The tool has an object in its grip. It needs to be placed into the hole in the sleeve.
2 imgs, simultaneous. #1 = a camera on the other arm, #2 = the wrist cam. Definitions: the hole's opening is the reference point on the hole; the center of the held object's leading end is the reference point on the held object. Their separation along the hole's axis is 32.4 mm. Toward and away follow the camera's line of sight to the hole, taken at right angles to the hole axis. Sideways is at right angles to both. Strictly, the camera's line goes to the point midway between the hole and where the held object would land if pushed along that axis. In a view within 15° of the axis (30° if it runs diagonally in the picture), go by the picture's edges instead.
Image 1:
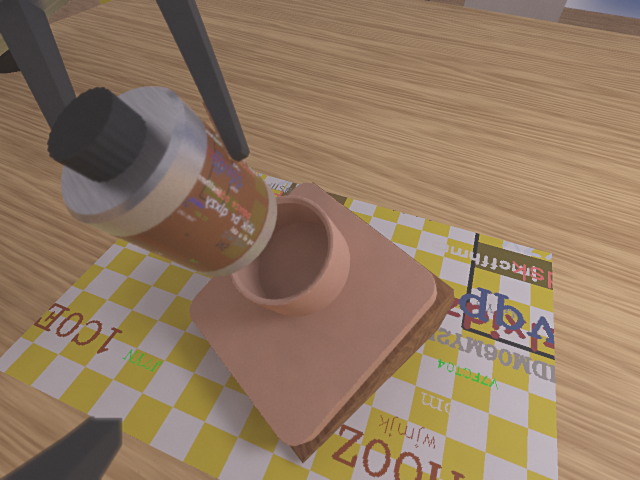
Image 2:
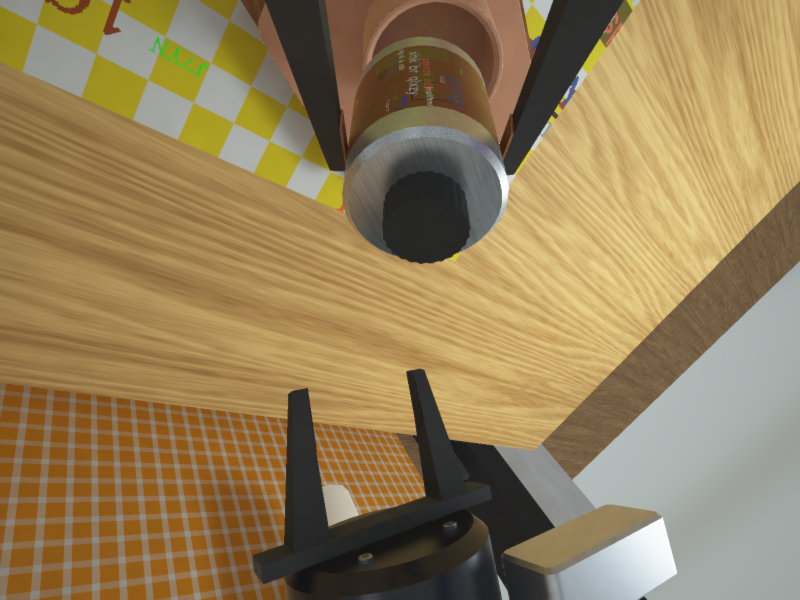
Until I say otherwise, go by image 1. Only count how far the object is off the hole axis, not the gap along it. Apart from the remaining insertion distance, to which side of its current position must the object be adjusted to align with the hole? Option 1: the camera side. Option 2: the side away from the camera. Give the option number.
1
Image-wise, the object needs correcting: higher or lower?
Higher
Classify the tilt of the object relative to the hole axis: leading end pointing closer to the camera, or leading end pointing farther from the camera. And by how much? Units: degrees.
3 degrees closer
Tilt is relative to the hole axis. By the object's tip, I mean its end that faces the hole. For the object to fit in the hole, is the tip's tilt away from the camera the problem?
No
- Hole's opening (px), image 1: [278, 247]
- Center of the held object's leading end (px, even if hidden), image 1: [229, 224]
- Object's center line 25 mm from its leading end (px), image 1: [192, 199]
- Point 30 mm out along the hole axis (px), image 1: [249, 225]
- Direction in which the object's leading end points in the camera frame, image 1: [0.38, 0.36, 0.86]
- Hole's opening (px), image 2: [432, 73]
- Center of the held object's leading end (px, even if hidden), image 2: [420, 104]
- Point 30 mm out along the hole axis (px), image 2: [438, 110]
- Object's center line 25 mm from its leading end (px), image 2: [421, 140]
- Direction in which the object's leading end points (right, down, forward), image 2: [0.00, -0.77, 0.63]
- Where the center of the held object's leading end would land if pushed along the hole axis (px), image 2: [415, 64]
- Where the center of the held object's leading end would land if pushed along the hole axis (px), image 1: [263, 248]
